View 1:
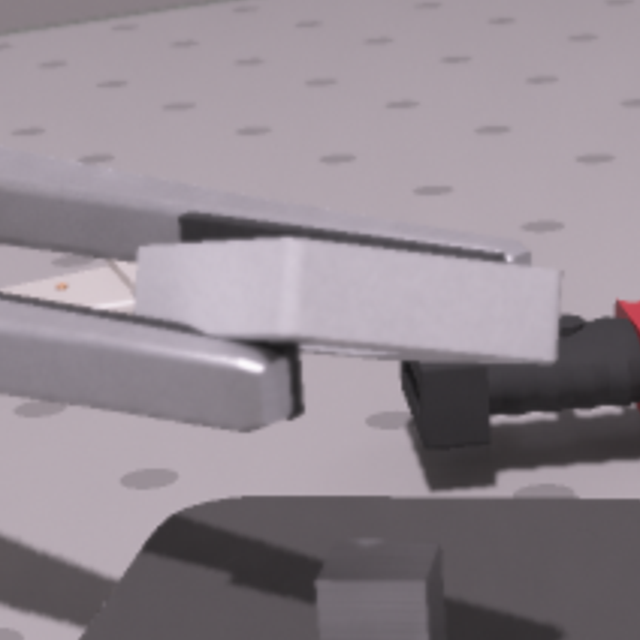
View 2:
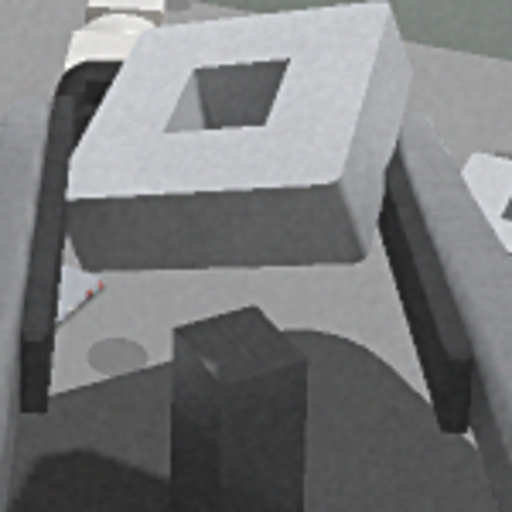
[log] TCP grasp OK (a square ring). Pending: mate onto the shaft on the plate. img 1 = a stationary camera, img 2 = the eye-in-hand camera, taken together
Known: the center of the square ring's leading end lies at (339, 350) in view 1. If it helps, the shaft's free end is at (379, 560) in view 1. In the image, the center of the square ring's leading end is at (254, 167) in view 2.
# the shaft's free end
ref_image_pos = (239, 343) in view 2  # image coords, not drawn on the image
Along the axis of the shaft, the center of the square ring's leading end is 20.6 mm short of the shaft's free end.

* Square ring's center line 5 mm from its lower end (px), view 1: (343, 296)
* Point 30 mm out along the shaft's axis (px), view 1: (360, 252)
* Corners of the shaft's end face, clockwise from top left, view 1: (335, 539), (440, 540), (425, 582), (315, 580)
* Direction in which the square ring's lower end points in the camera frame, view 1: [-0.08, 1.00, -0.02]
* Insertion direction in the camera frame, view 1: [0.07, 0.95, 0.31]
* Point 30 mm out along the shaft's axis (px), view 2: (246, 67)
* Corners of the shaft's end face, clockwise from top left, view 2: (173, 327), (255, 304), (308, 359), (221, 385)
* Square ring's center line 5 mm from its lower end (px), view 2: (238, 124)
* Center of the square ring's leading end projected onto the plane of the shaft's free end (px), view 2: (249, 358)
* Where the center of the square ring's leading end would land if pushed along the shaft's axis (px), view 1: (352, 558)
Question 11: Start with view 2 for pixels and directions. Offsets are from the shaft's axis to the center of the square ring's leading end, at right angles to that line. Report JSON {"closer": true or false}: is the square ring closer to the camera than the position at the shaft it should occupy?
{"closer": true}
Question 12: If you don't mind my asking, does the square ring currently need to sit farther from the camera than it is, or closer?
farther
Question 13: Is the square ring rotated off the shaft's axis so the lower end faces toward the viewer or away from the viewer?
Away
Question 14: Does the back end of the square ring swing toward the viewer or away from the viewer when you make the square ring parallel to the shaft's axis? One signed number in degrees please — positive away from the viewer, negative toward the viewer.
8
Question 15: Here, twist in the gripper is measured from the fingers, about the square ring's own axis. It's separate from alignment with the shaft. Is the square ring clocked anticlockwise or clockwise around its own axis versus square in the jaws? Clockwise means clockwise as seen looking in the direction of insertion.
Clockwise
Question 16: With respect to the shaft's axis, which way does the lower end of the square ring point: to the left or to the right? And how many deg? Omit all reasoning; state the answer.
19° right
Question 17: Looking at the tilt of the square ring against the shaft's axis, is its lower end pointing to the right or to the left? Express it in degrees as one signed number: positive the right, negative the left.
19
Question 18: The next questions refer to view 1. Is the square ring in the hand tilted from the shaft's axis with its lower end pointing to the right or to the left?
Left
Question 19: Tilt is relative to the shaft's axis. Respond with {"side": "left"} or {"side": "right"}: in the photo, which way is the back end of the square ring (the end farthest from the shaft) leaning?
{"side": "right"}
